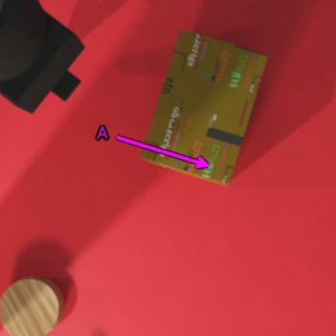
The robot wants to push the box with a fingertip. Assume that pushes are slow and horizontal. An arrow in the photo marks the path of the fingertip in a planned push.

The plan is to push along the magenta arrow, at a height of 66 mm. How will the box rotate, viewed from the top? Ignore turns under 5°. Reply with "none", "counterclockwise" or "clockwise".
counterclockwise
